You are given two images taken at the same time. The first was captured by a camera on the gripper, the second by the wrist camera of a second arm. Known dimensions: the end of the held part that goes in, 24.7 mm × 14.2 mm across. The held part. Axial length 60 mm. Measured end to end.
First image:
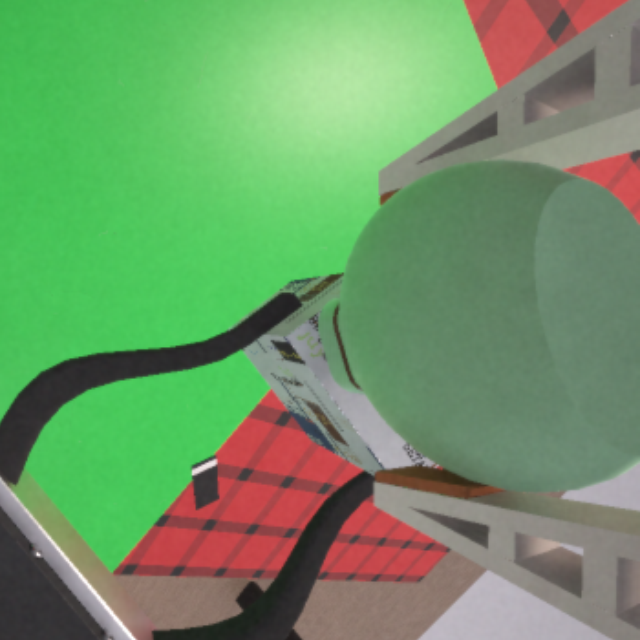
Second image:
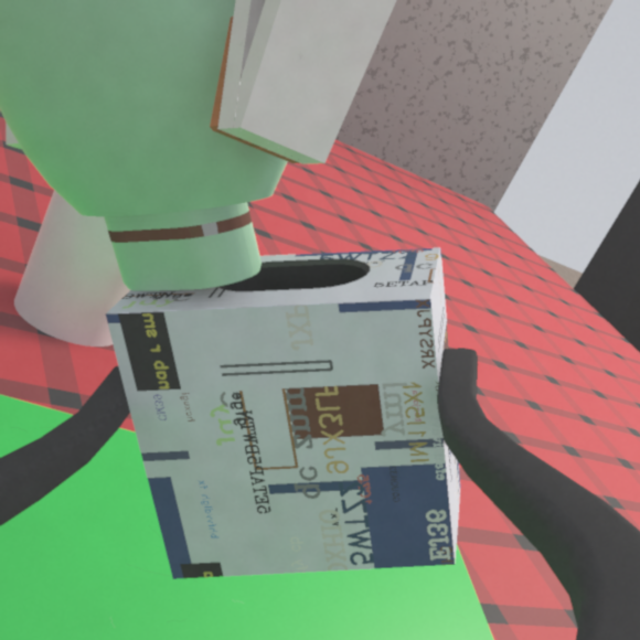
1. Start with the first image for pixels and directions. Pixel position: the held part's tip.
(351, 344)
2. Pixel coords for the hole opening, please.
(398, 380)
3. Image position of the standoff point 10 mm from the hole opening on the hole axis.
(425, 386)
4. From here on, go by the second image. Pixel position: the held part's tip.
(193, 278)
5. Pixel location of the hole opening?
(292, 274)
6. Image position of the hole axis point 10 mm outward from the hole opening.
(283, 217)
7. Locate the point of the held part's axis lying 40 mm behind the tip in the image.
(126, 24)
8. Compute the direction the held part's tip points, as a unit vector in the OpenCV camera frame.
[0.12, 0.92, 0.36]
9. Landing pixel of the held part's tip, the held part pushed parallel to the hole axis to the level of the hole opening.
(195, 287)
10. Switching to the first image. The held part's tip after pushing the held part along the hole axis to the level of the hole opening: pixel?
(347, 343)
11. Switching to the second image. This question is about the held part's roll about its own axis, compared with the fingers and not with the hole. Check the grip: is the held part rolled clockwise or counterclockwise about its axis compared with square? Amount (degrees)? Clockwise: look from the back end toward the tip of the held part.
Counterclockwise, 16 degrees
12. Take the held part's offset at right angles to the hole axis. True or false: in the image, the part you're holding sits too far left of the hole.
True
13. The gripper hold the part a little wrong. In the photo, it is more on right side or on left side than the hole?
Left side
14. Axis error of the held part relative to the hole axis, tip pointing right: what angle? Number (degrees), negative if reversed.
3
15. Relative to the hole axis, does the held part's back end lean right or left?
Left
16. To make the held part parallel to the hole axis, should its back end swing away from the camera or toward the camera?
Toward
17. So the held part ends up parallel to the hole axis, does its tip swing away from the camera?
Yes
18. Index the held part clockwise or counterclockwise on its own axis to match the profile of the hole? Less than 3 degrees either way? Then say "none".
Counterclockwise
